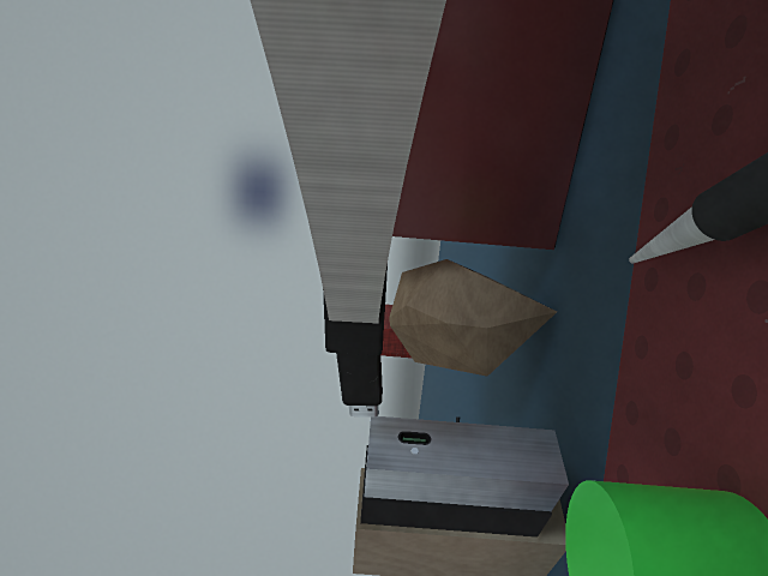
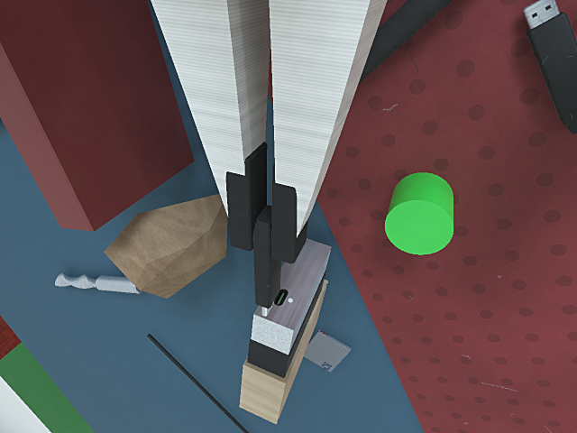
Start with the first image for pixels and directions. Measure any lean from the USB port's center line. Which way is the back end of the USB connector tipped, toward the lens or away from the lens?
Away from the lens
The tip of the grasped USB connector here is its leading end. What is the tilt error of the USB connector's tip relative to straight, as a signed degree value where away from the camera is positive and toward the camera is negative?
-3°
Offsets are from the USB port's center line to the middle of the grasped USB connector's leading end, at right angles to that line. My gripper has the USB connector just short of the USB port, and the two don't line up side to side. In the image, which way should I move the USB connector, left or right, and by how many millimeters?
Right, 15 mm
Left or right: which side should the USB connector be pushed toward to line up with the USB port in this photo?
right
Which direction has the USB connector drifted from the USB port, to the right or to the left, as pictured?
It has drifted to the left.
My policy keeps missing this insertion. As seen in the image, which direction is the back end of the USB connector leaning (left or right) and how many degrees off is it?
Left, 6 degrees
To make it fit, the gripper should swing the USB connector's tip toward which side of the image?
Left
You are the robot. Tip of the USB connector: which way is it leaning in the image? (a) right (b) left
a
